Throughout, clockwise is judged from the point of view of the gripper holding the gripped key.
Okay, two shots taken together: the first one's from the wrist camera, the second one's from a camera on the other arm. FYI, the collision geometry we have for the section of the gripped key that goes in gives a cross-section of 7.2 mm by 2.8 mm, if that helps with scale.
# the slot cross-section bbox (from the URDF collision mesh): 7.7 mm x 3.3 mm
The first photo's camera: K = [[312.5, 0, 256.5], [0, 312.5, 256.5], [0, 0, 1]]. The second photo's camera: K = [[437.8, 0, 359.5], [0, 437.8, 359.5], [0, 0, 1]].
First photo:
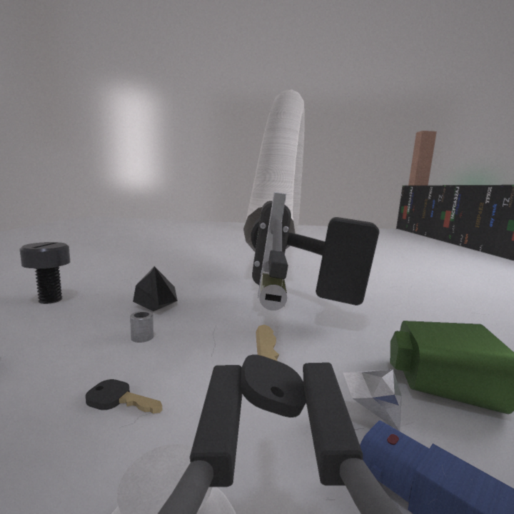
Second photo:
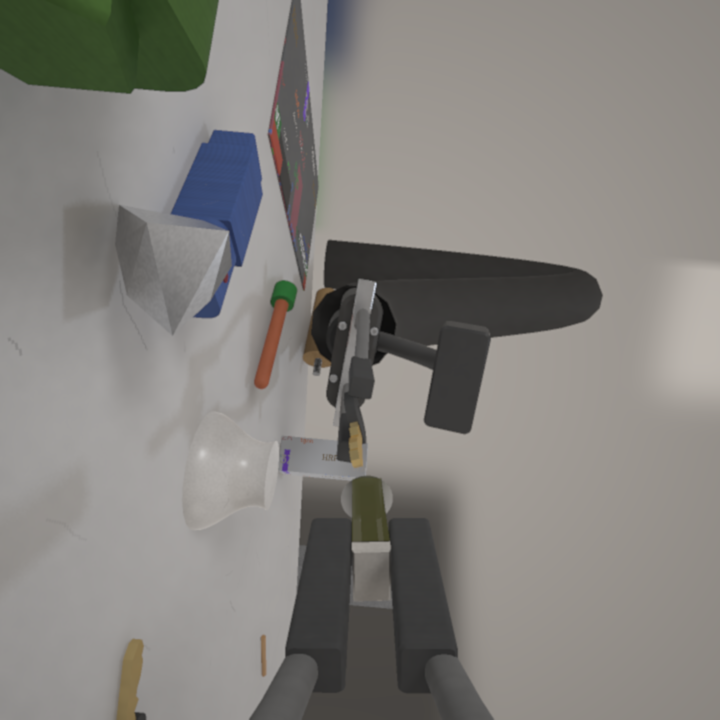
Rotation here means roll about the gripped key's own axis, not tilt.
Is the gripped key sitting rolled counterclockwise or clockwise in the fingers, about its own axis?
clockwise

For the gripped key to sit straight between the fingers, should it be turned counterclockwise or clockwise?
counterclockwise
